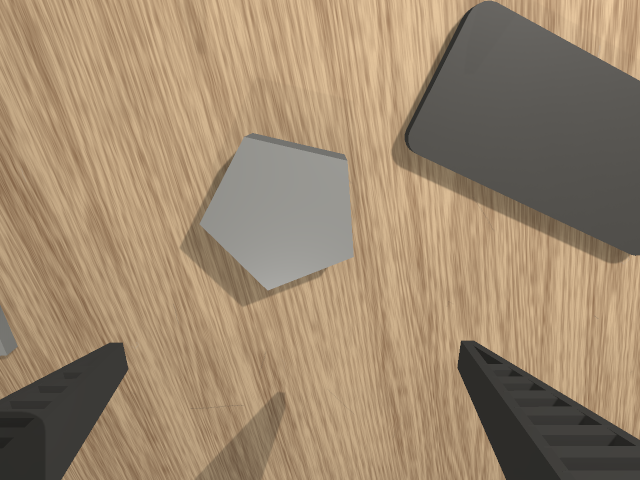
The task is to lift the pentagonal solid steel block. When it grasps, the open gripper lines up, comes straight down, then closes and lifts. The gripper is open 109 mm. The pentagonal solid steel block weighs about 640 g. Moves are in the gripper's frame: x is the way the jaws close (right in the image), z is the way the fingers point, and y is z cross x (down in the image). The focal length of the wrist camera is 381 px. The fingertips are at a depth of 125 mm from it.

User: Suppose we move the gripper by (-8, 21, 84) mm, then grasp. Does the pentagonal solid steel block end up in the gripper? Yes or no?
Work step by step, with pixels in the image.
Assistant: Open fingertips: (190, 293) and (387, 292)
Their height above the table: 6 mm
Way in: clear.
Between the pads: nothing. They close 5 mm to the side of it.
Answer: No

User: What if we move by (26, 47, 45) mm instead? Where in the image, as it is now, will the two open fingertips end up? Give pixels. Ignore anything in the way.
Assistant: (241, 377) and (468, 376)

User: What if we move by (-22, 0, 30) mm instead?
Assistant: (106, 308) and (377, 307)

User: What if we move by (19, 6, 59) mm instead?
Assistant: (227, 289) and (456, 287)
